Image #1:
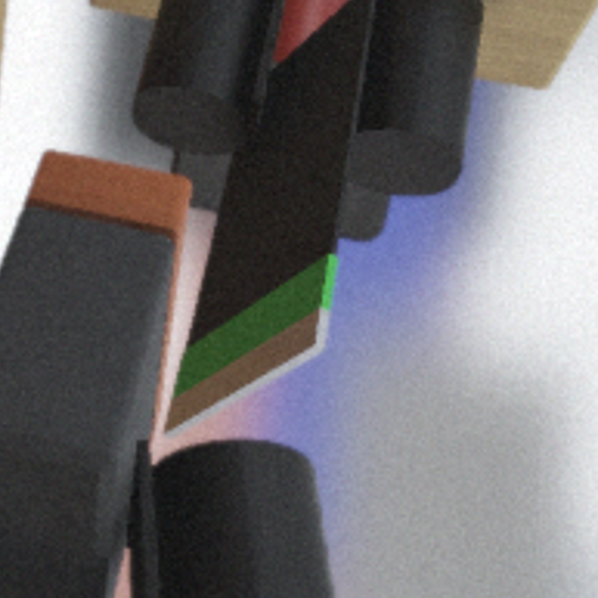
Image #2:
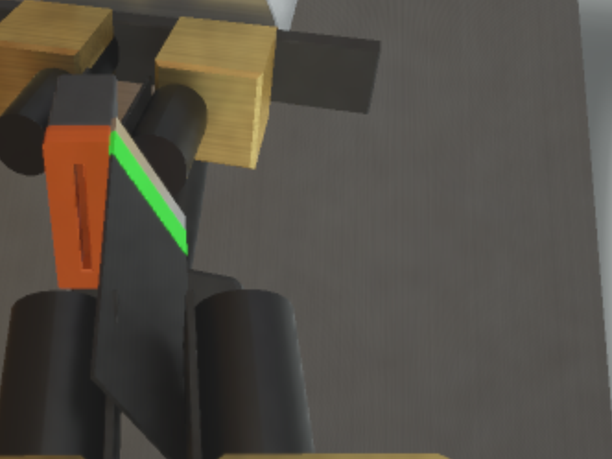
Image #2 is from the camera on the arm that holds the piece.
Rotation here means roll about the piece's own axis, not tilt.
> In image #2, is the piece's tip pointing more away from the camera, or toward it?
away

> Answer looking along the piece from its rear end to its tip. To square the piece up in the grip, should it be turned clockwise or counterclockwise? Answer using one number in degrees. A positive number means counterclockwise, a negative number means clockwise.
-28.6

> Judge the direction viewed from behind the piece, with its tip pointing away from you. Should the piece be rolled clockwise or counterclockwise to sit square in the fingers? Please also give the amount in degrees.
clockwise, 28.6 deg
